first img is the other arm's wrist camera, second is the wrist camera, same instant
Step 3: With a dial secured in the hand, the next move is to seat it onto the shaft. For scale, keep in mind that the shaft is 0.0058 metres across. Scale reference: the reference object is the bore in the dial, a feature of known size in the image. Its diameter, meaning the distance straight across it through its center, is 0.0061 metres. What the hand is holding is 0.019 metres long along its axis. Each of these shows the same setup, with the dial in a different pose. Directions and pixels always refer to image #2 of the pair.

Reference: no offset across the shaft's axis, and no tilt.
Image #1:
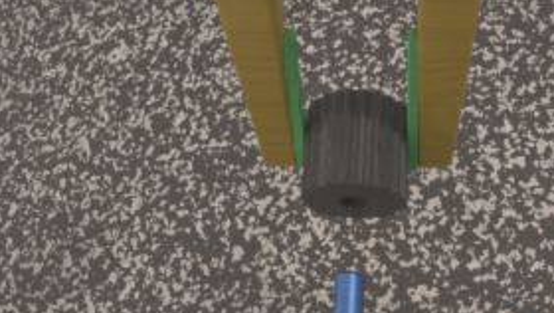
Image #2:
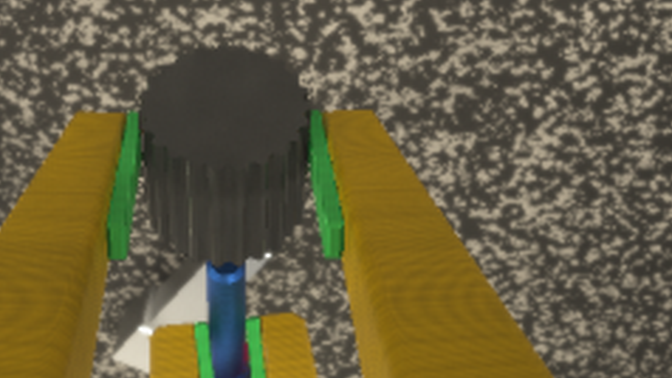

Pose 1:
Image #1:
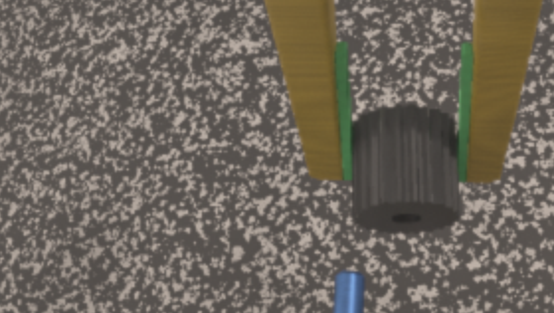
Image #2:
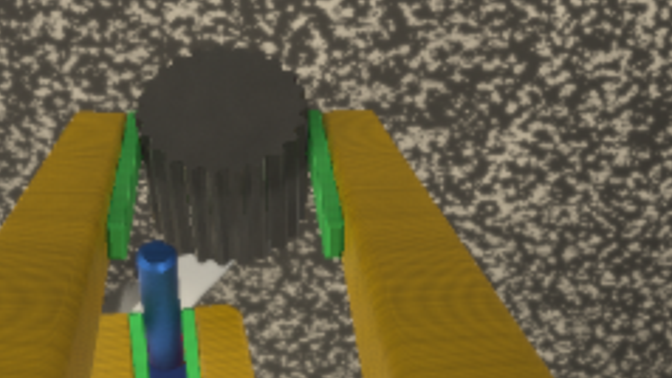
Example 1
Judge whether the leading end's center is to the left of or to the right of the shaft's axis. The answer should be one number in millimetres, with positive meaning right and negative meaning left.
+10.3
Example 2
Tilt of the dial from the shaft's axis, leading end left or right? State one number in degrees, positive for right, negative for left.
+2.8
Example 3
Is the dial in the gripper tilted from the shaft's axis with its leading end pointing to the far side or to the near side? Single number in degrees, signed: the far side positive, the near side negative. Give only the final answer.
+0.9
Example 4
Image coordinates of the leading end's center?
(229, 202)
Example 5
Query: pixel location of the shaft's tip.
(156, 252)

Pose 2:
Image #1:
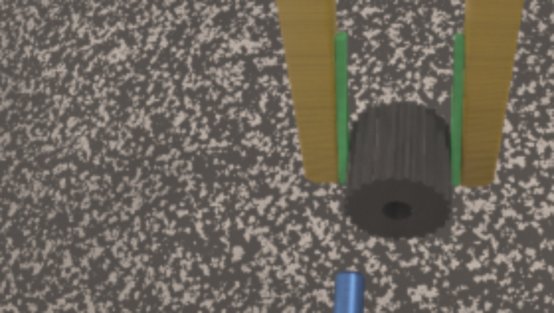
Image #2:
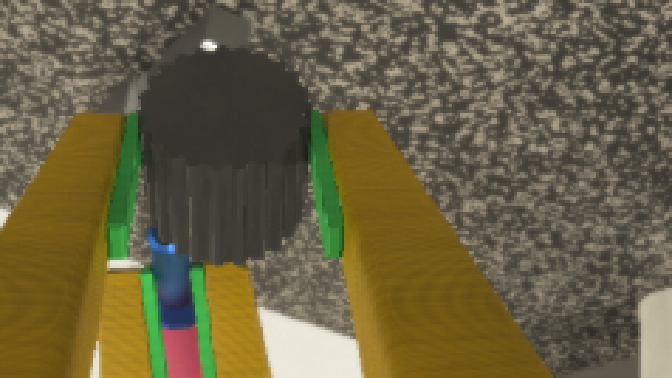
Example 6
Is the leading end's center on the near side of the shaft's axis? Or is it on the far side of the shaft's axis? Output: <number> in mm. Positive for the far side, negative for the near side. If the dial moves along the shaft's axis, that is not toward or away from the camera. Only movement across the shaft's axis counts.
-1.3
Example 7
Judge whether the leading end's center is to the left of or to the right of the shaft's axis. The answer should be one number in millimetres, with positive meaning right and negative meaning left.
+8.5
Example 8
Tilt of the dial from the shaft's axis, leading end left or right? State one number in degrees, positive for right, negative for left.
-1.6
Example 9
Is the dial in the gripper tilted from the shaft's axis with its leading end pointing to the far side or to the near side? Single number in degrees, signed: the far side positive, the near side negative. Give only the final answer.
-15.8
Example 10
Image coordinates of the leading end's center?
(225, 203)
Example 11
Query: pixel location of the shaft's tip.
(166, 232)

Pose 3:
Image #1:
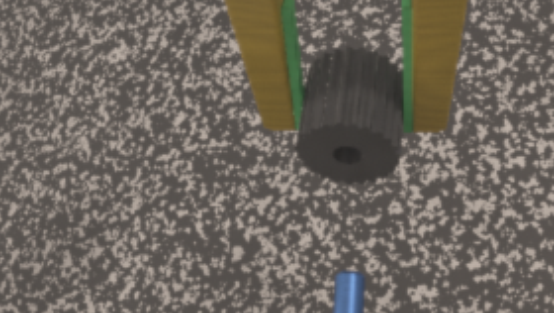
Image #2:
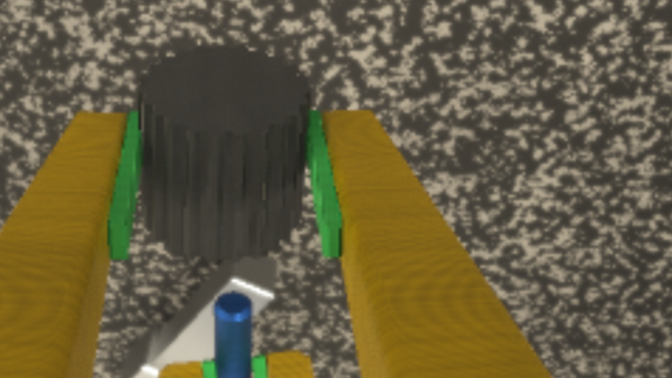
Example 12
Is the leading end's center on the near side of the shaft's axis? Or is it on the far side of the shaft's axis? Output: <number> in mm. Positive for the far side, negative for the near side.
-1.6
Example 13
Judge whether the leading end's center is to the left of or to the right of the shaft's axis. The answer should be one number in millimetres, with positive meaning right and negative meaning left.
-1.6
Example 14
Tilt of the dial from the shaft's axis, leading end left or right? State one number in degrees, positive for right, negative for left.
-1.8
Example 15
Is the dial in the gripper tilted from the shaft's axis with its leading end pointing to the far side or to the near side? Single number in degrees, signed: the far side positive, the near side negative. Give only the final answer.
-11.6
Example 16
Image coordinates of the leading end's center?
(220, 210)
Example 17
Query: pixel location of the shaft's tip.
(233, 303)
